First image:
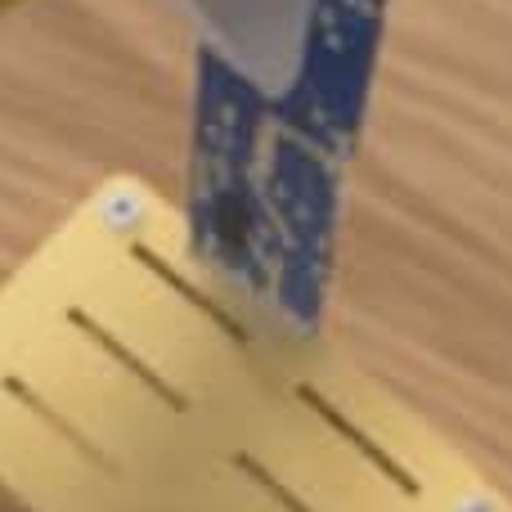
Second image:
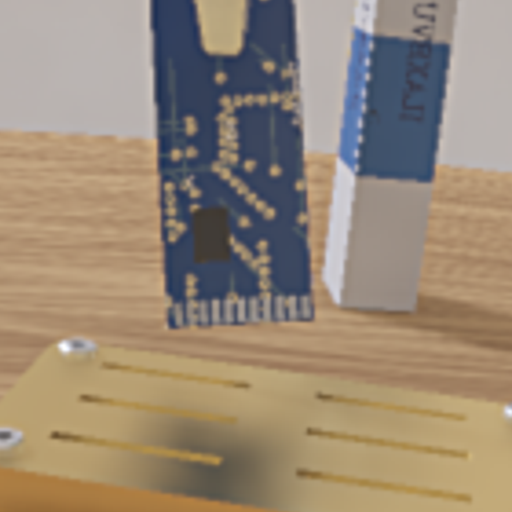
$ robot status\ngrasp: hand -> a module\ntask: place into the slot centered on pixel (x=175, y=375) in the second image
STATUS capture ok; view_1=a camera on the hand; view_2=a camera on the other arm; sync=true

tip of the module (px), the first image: [250, 295]
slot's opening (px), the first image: [189, 292]
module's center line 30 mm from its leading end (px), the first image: [269, 146]
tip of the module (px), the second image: [240, 324]
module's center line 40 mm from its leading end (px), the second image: [226, 72]
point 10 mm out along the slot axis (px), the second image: [180, 315]
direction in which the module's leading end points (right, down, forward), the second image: [0.05, 0.99, 0.09]
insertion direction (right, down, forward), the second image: [-0.09, 0.91, 0.42]
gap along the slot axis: 8.5 mm
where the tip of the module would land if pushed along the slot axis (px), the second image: [235, 375]
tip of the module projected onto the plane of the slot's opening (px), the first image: [249, 313]
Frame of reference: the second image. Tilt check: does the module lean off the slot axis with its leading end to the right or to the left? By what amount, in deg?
right, 8.3°
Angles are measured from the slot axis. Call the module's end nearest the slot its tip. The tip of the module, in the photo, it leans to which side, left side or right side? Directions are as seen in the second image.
right
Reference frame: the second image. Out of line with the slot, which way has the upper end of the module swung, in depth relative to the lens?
Away from the lens
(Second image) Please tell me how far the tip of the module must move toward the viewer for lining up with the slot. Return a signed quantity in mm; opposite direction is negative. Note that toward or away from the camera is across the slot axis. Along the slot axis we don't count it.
+2.3
